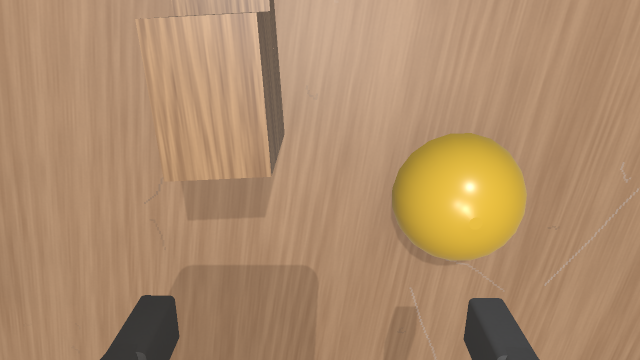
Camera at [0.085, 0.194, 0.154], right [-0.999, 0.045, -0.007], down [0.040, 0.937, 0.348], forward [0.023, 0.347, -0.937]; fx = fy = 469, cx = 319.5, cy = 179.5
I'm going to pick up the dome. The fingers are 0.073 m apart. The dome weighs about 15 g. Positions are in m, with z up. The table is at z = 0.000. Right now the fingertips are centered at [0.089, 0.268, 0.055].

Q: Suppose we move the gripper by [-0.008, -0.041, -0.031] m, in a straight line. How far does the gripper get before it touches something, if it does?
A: About 0.033 m

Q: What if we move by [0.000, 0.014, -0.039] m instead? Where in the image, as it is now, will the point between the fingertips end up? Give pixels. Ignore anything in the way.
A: [323, 280]

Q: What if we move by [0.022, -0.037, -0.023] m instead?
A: [233, 156]
